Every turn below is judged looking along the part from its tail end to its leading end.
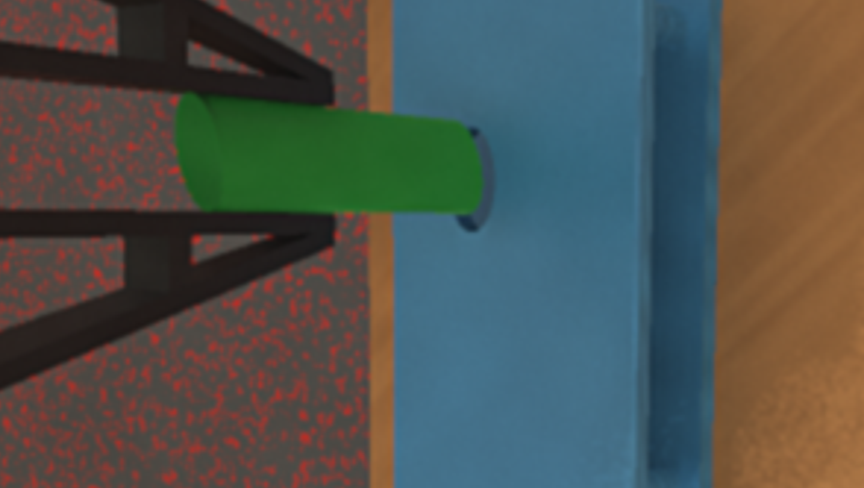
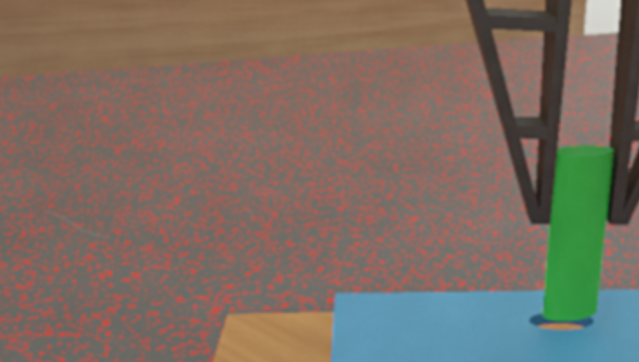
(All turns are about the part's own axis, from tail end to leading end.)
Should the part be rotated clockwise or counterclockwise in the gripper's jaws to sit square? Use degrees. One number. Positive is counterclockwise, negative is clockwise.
-19.6
